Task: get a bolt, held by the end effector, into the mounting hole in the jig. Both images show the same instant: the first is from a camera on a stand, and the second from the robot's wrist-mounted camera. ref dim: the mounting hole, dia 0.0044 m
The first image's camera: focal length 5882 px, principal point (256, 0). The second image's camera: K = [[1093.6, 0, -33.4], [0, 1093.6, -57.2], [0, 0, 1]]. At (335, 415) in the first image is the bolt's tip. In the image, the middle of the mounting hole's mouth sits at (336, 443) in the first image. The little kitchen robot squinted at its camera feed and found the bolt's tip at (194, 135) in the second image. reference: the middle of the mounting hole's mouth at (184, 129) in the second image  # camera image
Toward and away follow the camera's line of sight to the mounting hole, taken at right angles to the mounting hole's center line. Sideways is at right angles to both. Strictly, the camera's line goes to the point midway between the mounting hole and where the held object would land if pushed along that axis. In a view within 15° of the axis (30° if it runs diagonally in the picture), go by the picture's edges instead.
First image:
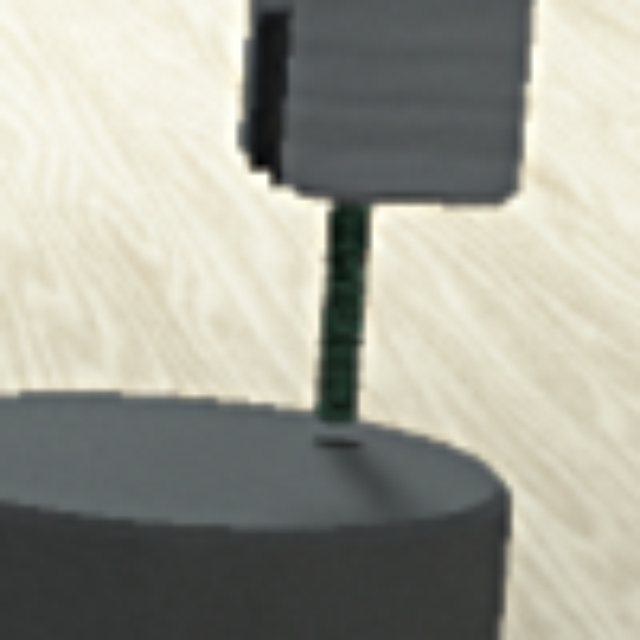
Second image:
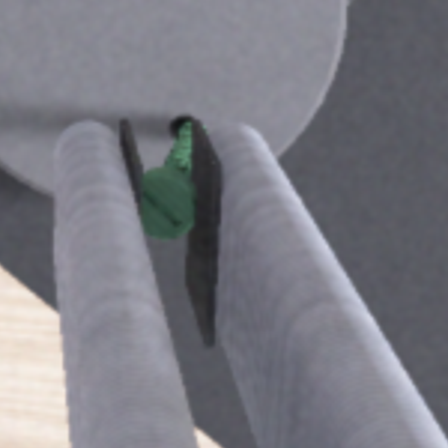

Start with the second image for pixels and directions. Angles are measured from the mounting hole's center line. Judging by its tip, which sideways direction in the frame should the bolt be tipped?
Left
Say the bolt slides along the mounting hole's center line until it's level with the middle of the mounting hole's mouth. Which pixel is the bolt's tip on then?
(191, 129)
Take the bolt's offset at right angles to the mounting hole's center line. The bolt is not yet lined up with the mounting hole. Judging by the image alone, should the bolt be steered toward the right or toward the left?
Toward the left
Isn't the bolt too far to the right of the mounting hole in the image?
Yes
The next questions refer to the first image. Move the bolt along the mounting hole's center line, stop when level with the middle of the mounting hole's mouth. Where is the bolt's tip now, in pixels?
(333, 440)
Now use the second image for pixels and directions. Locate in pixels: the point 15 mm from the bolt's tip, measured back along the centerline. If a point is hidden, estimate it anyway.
(179, 168)
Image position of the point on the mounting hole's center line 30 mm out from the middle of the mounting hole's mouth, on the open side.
(227, 227)
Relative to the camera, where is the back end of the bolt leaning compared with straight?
Toward the camera
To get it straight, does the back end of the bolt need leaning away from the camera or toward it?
Away from the camera
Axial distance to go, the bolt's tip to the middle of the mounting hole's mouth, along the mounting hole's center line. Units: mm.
2.2 mm
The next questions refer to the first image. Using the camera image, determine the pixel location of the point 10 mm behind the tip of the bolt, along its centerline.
(342, 312)
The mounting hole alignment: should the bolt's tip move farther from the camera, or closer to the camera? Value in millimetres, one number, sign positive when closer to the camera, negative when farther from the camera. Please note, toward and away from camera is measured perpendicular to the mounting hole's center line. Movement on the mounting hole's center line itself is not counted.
+1.0
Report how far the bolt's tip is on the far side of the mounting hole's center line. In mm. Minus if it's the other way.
+1.0
